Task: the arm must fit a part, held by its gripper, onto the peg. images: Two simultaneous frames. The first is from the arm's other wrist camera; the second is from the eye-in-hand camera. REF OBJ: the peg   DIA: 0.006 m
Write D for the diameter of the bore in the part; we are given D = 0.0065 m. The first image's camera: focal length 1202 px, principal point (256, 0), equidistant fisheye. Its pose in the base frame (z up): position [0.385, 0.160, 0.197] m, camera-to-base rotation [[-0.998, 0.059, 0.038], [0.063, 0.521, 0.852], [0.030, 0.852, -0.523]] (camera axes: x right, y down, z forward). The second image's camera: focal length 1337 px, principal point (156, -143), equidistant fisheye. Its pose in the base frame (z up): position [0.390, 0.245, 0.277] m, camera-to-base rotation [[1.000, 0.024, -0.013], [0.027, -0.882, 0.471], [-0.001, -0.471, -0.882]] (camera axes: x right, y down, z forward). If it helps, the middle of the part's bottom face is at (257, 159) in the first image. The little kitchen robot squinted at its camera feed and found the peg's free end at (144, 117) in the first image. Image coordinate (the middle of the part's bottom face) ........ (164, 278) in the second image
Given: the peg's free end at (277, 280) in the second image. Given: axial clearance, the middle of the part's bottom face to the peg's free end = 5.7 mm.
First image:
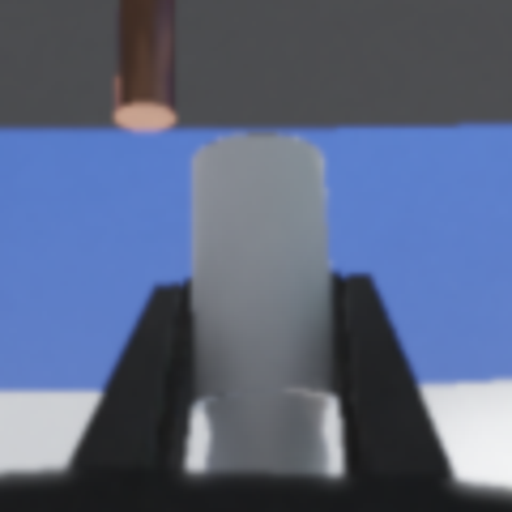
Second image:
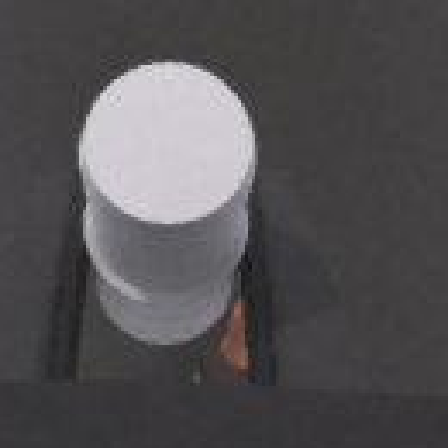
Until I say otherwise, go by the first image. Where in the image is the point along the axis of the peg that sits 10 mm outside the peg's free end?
(143, 209)
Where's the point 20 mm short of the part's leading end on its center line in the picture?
(264, 357)
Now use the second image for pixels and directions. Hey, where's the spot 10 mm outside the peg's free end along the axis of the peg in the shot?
(286, 261)
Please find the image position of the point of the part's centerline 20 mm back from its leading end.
(165, 236)
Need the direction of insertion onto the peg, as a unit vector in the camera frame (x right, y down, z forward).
[0.00, 0.47, 0.88]
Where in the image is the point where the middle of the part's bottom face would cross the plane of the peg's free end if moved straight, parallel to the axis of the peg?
(164, 288)
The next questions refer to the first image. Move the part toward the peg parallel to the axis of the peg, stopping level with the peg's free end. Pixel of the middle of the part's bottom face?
(255, 107)
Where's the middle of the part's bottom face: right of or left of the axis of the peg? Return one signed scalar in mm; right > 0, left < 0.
11.2
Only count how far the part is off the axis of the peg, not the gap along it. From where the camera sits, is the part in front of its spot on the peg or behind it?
in front
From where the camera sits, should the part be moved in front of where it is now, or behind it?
behind
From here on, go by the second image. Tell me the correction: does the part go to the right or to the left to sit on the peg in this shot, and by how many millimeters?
To the right, 11.4 millimeters
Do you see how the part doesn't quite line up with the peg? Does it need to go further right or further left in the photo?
It needs to go further right.
